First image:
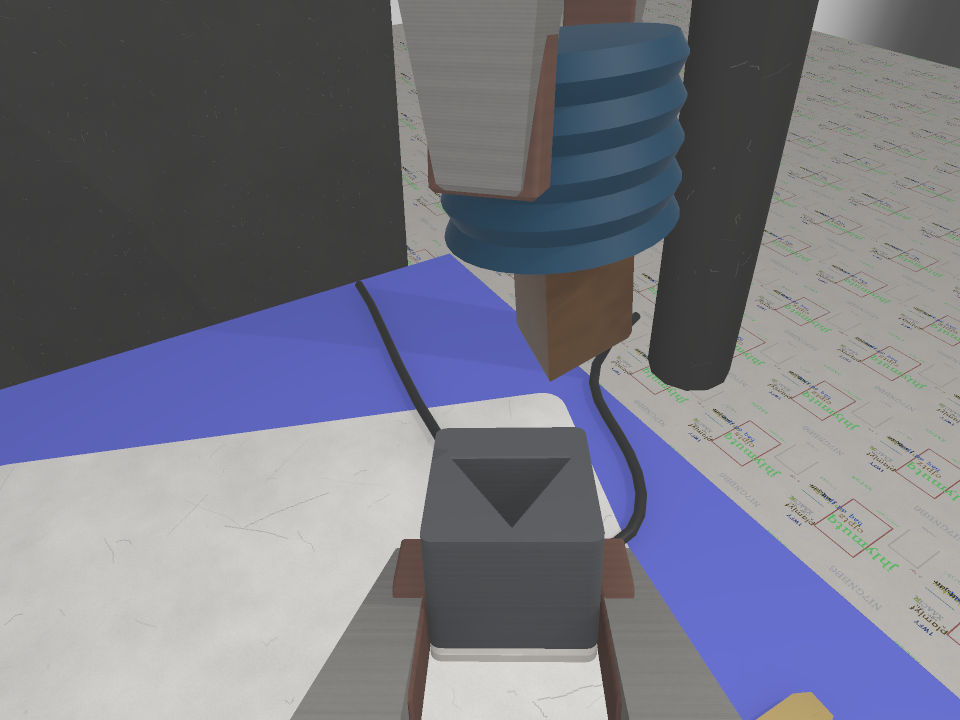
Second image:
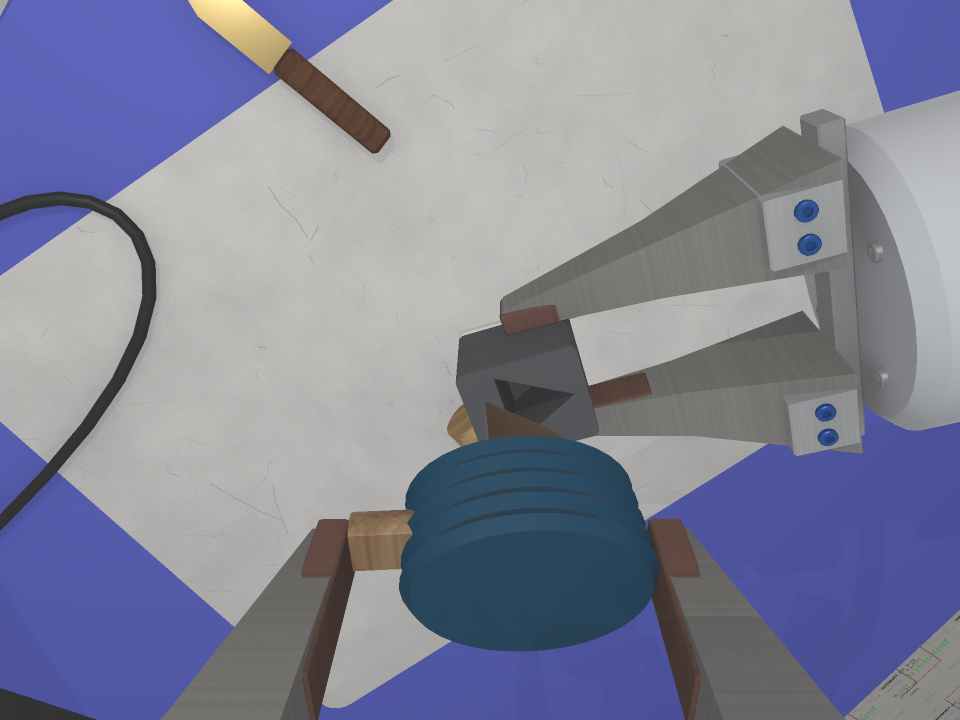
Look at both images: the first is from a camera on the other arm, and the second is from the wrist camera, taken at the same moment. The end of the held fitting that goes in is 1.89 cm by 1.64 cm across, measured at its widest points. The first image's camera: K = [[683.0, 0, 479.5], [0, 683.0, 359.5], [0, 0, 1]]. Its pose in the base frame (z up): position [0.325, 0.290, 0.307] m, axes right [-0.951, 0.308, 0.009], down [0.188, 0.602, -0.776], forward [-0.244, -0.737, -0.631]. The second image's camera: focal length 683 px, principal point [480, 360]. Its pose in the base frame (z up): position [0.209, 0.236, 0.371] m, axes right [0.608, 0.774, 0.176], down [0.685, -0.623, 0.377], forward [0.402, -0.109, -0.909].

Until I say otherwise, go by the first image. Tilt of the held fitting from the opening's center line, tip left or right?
Right
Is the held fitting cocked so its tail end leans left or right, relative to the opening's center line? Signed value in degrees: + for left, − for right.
2.5
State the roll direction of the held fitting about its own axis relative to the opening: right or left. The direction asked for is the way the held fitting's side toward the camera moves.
Left
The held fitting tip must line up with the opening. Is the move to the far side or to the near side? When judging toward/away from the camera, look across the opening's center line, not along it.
Near side
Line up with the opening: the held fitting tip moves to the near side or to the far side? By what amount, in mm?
Near side, 3.4 mm
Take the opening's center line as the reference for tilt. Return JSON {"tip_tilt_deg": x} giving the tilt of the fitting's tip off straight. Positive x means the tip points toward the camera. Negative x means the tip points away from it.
{"tip_tilt_deg": -2.4}
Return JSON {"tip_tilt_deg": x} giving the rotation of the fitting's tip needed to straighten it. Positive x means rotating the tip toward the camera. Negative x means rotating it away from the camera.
{"tip_tilt_deg": 2.4}
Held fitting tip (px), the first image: [565, 348]
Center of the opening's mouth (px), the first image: [511, 477]
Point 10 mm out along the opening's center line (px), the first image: [510, 427]
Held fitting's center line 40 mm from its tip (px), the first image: [560, 74]
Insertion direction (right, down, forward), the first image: [0.03, 0.89, 0.45]
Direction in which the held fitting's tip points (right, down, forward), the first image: [0.08, 0.87, 0.49]
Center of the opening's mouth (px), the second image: [528, 407]
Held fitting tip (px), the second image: [510, 434]
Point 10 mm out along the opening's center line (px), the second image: [531, 429]
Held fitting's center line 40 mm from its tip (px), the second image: [529, 574]
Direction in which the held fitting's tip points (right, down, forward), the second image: [-0.04, -0.51, 0.86]
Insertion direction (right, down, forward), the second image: [0.01, -0.48, 0.88]
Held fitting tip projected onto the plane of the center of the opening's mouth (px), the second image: [507, 381]
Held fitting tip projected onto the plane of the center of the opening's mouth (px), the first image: [562, 467]
